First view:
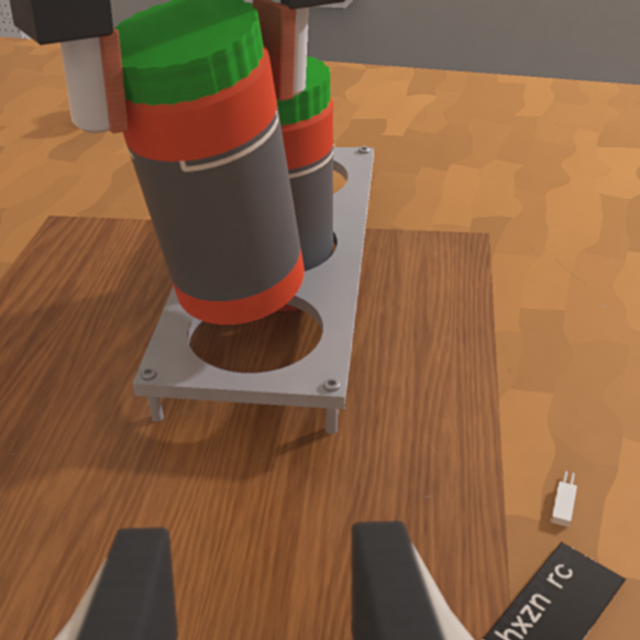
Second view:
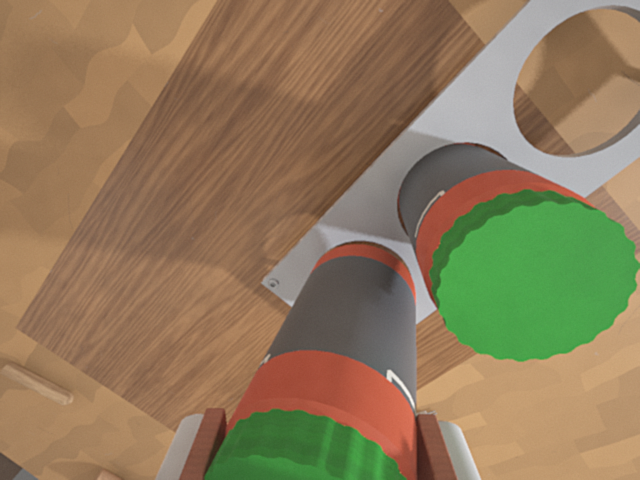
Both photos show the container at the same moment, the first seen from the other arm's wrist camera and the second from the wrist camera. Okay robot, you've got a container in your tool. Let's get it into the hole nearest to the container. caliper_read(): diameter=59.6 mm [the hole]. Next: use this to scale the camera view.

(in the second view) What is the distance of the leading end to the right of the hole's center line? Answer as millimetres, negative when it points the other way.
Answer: 0.4
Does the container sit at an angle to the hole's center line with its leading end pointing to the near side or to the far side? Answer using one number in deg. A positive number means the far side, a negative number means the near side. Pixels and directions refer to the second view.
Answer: -1
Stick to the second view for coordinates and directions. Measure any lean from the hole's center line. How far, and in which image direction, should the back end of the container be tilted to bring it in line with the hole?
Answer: 8° to the right
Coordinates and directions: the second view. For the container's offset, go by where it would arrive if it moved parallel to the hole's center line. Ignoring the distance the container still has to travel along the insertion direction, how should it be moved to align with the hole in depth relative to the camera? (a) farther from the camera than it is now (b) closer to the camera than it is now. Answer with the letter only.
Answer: a
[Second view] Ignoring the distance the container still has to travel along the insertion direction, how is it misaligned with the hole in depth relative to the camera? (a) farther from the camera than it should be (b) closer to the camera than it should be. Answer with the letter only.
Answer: b
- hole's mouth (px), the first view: (254, 328)
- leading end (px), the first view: (240, 283)
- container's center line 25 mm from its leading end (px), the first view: (228, 235)
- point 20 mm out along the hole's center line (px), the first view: (251, 290)
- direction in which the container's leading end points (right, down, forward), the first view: [0.18, 0.66, 0.73]
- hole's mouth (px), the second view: (360, 286)
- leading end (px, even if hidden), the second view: (361, 290)
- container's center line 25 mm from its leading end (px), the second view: (353, 319)
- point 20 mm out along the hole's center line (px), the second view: (360, 306)
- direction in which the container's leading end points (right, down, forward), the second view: [0.25, -0.41, 0.88]
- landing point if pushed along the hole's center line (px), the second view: (360, 272)
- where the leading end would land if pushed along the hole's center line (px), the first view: (243, 318)
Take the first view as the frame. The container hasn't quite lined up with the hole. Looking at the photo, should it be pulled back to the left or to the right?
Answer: It should be pulled back to the right.
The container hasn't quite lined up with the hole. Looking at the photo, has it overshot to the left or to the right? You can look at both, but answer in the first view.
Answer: It has overshot to the left.
